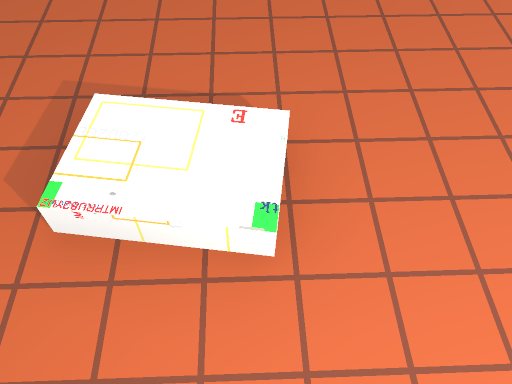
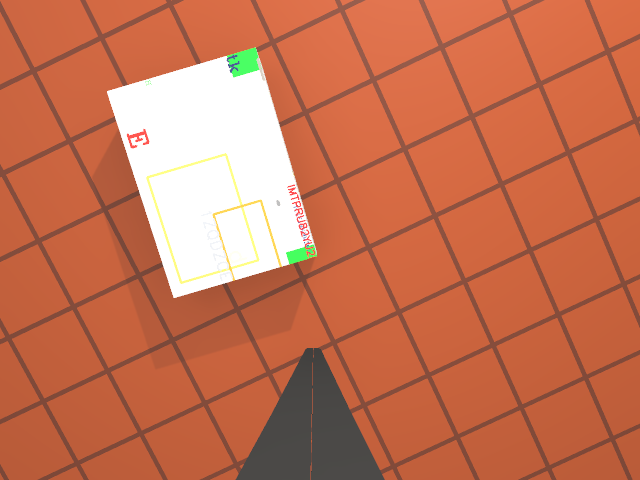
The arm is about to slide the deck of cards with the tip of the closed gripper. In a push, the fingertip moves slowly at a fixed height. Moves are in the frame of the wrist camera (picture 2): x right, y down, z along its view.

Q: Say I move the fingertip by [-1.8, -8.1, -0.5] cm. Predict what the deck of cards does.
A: It slides, and turns counterclockwise by about 20° (seen from above).

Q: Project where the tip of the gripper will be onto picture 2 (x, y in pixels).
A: [276, 191]

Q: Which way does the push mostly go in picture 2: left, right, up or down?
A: up

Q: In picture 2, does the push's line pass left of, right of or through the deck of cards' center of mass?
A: Right of it
